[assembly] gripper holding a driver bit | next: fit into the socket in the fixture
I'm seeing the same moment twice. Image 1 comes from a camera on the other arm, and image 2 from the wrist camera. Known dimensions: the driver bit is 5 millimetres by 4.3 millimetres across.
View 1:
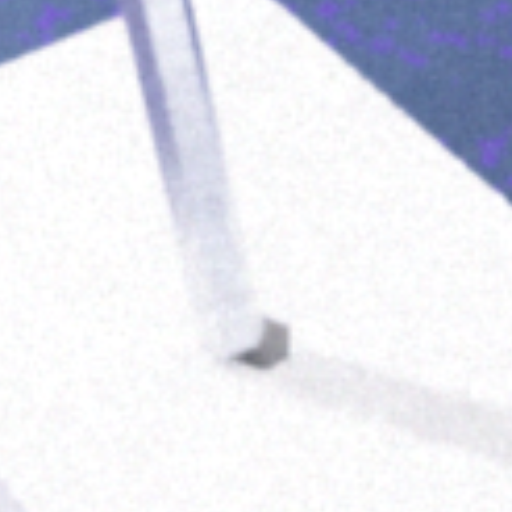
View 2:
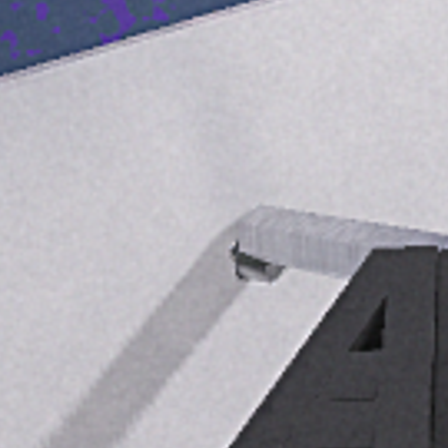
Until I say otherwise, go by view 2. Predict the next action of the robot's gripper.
Tilt the driver bit's rear end 19° left and 6° down in the image, pivoting on its tip. Twist it 14° counterclockwise, as seen from its rear end. Move the driver bit 2.2 mm down in the image. Then slide it straight in.
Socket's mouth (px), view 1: (260, 339)
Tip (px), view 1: (232, 341)
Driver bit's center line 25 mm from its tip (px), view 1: (160, 21)
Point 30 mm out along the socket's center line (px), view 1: (266, 8)
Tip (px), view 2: (260, 232)
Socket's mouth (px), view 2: (262, 254)
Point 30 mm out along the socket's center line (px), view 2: (309, 357)
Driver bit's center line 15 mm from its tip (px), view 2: (340, 248)
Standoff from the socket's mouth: 0.8 mm
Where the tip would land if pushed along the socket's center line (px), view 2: (259, 230)
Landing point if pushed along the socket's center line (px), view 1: (232, 349)
